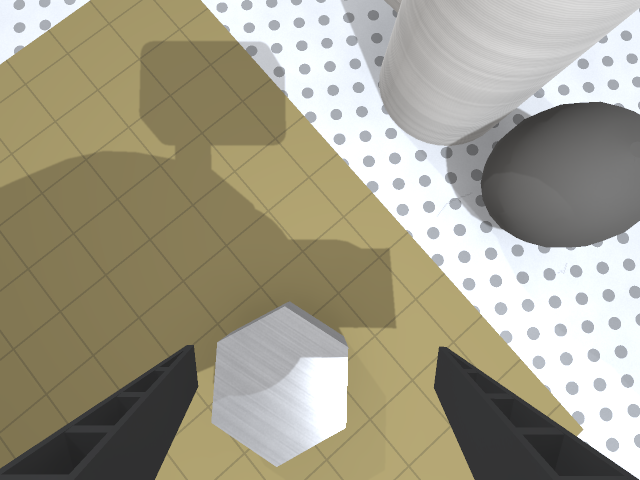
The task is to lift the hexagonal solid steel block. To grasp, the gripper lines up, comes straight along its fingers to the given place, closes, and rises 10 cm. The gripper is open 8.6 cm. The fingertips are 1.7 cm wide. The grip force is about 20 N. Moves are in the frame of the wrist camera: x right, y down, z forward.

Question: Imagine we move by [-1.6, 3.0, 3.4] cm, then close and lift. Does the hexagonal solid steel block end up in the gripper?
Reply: Yes.
